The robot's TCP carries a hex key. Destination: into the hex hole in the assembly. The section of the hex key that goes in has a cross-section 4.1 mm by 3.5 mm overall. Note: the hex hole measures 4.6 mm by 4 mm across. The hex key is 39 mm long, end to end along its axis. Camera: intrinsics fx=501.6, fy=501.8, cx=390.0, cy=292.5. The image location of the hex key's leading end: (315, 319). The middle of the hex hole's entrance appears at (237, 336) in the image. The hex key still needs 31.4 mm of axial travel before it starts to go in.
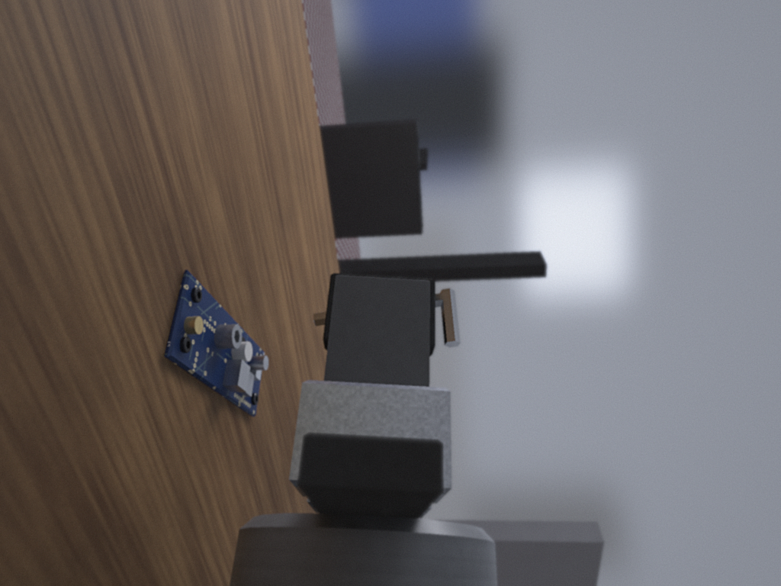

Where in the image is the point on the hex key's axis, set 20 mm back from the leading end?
(384, 308)

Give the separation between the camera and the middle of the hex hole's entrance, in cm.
17.0 cm

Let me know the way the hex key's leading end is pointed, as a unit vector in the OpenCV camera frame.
[-0.96, 0.16, 0.22]

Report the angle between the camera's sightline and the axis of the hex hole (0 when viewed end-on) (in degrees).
66.9

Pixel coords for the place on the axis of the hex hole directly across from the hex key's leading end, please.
(332, 333)

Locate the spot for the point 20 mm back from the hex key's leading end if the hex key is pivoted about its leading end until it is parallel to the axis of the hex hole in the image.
(387, 317)

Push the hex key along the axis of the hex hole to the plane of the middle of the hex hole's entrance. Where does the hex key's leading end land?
(207, 323)

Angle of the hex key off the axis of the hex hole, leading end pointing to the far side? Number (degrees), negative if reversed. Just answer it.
7.1

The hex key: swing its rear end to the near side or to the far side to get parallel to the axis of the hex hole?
far side

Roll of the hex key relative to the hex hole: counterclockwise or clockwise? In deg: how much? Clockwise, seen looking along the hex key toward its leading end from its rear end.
Can't tell exactly from this view: somewhere between 8.0° clockwise and 24.0° counterclockwise. A closer look or another angle would help.

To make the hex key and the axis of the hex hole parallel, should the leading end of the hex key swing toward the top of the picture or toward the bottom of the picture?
up

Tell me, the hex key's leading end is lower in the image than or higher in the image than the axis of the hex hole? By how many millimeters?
4.3 mm higher

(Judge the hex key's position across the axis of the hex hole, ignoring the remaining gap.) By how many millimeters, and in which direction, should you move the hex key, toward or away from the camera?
20.5 mm away from the camera
